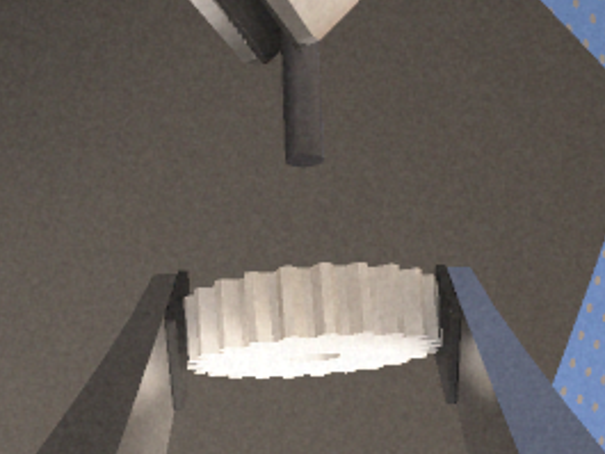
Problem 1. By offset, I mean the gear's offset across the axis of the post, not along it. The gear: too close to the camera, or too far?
Too far
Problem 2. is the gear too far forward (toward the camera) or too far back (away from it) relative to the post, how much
too far back, 2.3 mm
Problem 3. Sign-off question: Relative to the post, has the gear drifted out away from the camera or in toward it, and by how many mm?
Out away from the camera, 2.3 mm
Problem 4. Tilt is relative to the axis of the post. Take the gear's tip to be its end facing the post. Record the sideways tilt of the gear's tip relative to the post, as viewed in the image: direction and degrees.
Left, 2°
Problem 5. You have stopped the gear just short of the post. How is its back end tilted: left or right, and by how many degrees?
Right, 2°
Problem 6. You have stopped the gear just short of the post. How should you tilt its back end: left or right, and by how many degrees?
Left, 2°
